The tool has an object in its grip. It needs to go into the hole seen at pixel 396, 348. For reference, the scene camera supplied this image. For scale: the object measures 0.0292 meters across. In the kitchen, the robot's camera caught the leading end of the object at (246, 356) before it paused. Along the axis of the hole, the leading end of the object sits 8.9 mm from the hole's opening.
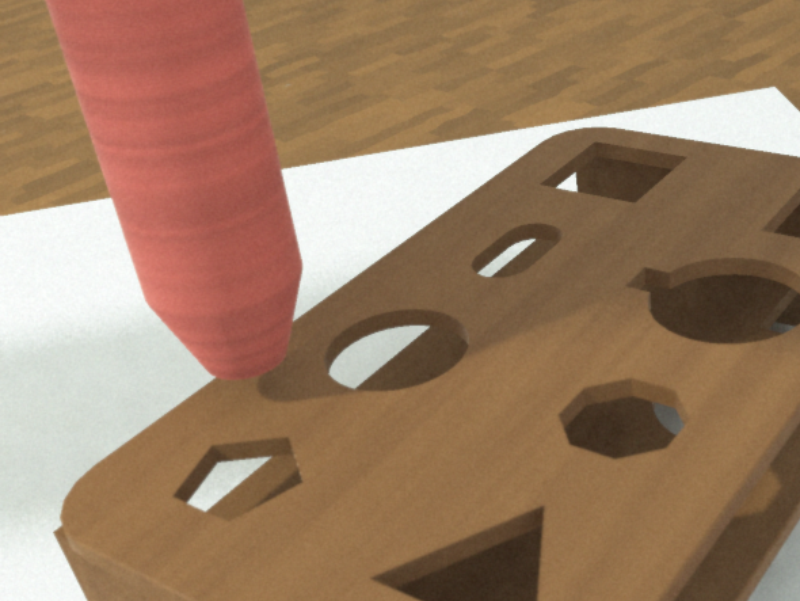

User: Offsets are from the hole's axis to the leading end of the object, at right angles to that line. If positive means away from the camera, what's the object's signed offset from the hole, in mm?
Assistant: -3.9 mm
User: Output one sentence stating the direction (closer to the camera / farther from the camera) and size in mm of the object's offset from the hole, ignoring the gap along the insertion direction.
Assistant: The object is 3.9 mm closer to the camera.
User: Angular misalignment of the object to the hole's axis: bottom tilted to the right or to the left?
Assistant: Left
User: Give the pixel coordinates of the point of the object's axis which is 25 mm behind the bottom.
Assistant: (214, 242)
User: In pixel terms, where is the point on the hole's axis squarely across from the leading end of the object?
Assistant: (389, 311)
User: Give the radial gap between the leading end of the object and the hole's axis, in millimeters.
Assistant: 29.5
